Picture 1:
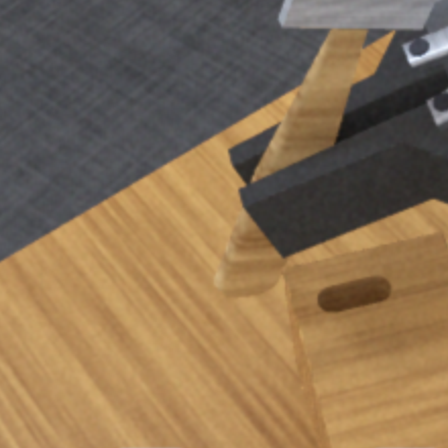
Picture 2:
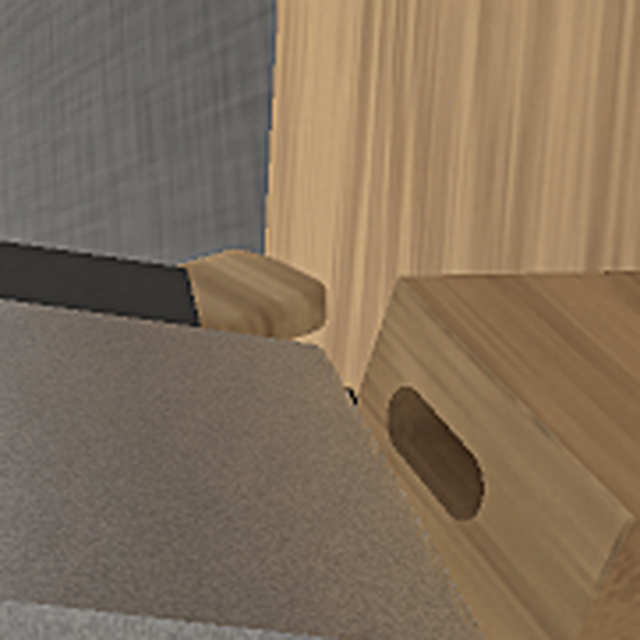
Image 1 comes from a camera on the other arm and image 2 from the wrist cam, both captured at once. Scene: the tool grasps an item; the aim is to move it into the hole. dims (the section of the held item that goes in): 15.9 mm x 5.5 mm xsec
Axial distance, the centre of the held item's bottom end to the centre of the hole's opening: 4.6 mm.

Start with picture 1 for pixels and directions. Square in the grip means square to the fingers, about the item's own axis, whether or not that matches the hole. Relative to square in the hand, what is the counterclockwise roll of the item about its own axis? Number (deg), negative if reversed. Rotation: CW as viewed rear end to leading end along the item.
+6

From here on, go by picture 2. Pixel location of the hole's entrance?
[432, 452]

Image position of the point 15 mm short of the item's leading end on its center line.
[206, 311]

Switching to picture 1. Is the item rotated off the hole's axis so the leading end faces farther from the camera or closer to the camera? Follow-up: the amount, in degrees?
Closer, 2 deg

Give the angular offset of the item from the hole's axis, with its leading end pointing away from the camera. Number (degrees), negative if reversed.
-2

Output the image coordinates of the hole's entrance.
[354, 294]

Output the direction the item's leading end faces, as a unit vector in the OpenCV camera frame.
[-0.29, 0.70, 0.66]

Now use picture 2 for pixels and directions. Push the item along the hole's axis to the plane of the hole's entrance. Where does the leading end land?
[329, 281]

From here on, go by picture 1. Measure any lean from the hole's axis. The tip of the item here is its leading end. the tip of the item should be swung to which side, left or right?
right

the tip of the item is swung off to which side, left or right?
left

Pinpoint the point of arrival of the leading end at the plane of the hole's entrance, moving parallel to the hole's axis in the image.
[243, 302]

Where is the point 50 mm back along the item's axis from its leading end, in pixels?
[302, 143]

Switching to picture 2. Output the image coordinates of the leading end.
[295, 282]

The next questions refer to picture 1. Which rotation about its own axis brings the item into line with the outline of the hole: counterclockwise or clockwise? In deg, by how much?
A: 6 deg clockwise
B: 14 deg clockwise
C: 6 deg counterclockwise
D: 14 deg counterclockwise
A

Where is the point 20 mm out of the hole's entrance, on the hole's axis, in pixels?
[350, 243]

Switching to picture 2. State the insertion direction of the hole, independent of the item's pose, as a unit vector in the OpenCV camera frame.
[0.92, -0.03, 0.38]

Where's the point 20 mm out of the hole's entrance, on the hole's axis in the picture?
[264, 465]

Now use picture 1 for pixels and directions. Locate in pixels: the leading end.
[241, 291]

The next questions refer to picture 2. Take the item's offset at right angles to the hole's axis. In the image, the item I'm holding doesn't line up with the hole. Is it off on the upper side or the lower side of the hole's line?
upper
